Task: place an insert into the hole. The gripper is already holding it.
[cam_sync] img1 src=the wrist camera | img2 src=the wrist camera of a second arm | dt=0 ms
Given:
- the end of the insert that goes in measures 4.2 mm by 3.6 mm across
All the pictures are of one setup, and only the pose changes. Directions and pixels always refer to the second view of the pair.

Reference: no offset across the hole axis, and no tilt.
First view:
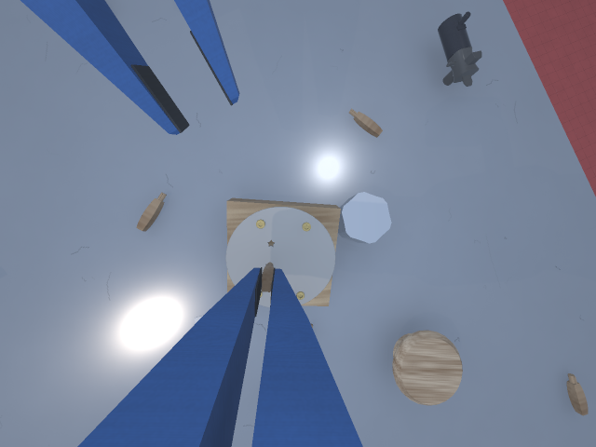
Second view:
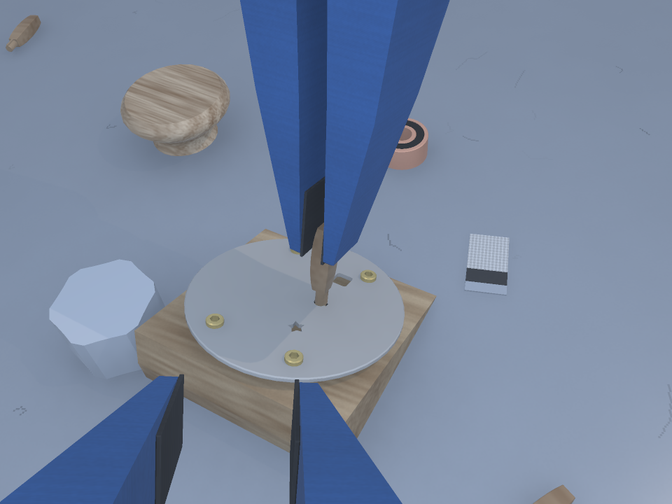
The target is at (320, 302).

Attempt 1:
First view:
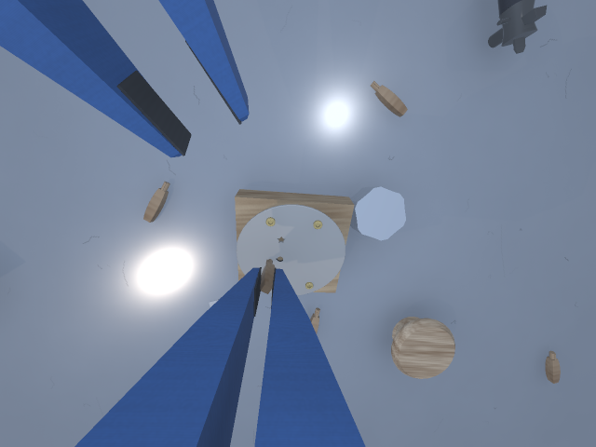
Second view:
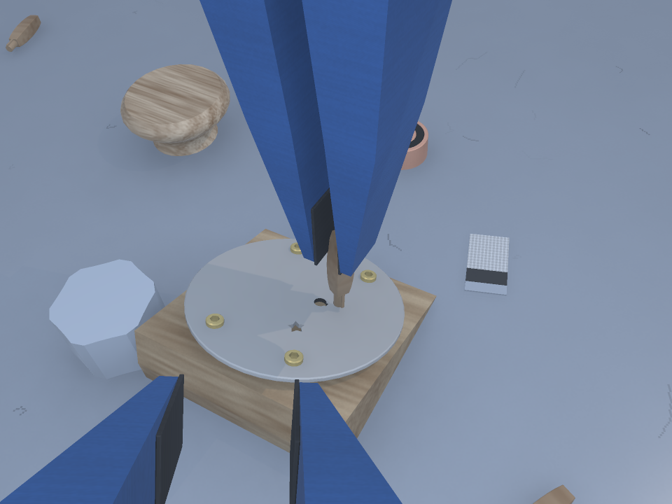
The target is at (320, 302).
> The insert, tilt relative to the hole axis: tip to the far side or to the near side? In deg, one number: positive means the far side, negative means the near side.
5

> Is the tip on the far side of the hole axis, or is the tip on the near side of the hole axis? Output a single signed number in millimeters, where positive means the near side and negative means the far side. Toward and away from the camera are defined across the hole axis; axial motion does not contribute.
2.4

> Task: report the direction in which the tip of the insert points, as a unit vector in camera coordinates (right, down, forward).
[-0.03, 0.77, 0.63]

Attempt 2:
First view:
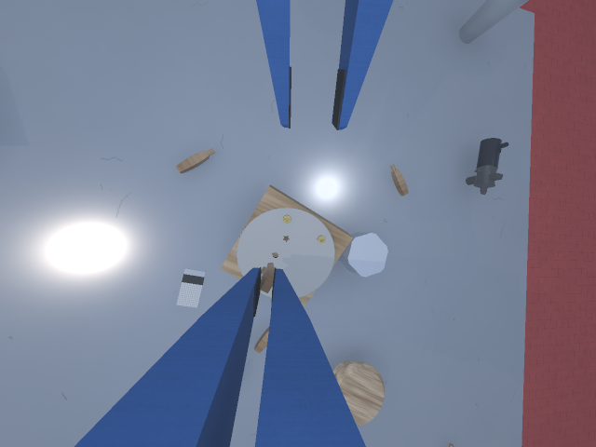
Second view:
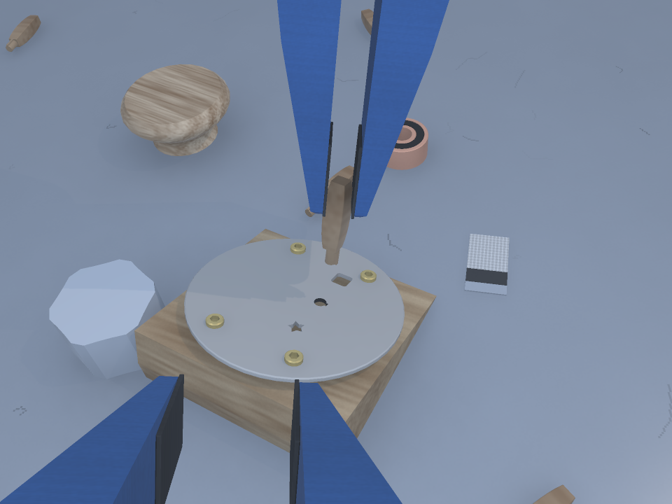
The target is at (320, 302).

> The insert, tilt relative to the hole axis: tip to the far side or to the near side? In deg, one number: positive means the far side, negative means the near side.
-1

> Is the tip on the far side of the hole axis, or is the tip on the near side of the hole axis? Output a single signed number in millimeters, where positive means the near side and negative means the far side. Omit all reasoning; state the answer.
-0.1

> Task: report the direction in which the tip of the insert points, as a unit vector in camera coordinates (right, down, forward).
[-0.11, 0.82, 0.56]
